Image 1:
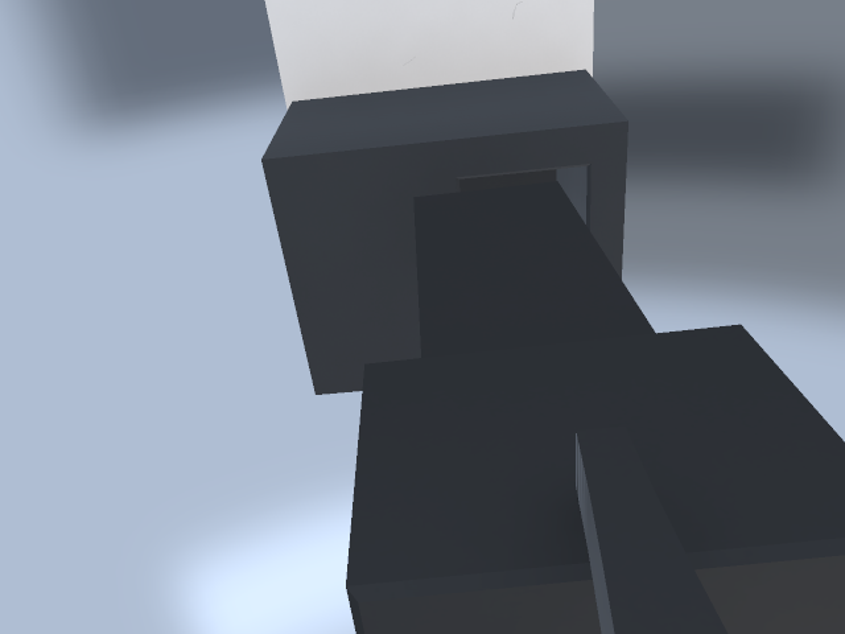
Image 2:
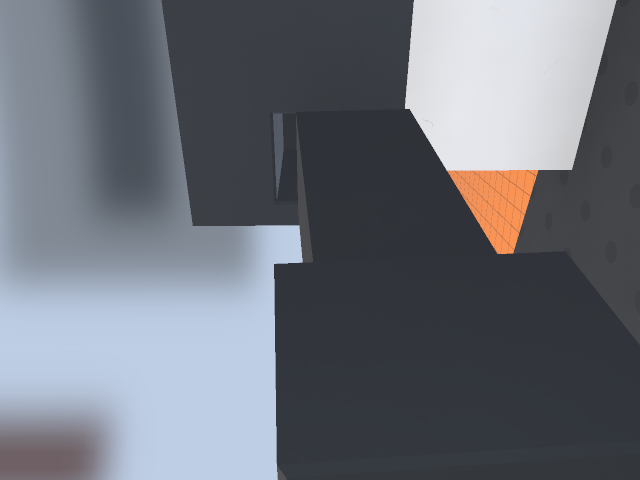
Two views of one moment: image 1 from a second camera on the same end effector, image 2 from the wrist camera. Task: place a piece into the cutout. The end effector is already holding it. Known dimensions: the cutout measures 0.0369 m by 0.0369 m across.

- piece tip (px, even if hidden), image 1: (489, 254)
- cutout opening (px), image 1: (525, 232)
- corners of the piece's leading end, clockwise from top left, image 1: (418, 199), (552, 184), (555, 304), (432, 317)
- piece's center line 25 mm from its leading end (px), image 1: (501, 295)
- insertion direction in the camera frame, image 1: [-0.01, -0.53, 0.85]
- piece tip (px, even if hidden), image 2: (350, 161)
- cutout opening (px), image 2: (322, 160)
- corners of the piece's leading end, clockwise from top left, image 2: (299, 114), (404, 111), (396, 203), (301, 206)
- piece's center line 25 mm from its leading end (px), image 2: (361, 197)
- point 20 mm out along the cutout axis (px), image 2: (322, 182)
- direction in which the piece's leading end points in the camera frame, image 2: [-0.08, -0.55, 0.83]
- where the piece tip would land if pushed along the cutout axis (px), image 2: (346, 129)
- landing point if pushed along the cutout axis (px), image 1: (481, 207)
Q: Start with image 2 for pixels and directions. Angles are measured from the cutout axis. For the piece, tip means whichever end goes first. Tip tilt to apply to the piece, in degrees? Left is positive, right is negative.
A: -4°
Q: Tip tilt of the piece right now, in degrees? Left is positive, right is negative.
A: +4°
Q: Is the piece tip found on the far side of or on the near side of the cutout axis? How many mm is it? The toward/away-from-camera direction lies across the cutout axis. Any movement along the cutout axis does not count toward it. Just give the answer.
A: 11.9 mm to the near side
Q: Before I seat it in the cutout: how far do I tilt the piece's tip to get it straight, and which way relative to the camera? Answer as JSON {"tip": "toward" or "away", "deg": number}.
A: {"tip": "away", "deg": 2}
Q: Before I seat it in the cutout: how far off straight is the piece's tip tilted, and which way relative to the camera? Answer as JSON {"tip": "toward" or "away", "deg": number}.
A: {"tip": "toward", "deg": 2}
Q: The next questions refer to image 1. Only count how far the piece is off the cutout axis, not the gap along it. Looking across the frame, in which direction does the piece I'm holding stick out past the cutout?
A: To the left.
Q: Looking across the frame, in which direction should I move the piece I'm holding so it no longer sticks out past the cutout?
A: To the right.
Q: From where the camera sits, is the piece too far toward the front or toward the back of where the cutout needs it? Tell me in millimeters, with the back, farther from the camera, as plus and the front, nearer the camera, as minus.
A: -11.3 mm
